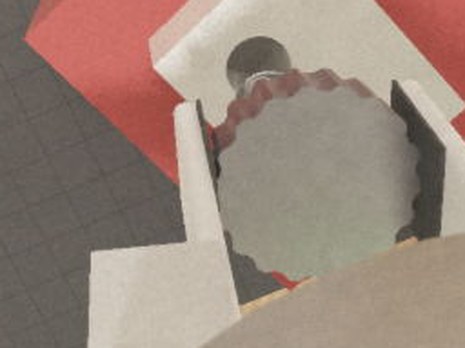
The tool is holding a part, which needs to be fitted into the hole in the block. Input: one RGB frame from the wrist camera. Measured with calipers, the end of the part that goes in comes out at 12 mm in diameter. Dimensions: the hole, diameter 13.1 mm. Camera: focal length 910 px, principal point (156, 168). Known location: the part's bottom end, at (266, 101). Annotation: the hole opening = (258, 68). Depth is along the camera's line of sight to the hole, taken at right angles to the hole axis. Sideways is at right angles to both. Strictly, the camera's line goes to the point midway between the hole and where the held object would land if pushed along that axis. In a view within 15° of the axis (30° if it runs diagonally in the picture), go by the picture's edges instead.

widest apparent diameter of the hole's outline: 66 px
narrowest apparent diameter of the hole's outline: 63 px
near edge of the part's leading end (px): (251, 75)
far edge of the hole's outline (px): (274, 95)
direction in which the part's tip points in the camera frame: [-0.05, -0.35, 0.94]
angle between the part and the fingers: 7°
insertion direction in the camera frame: [-0.04, -0.35, 0.94]
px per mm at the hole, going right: 5.1
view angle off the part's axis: 19°
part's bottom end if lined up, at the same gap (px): (275, 96)
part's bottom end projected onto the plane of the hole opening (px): (250, 73)
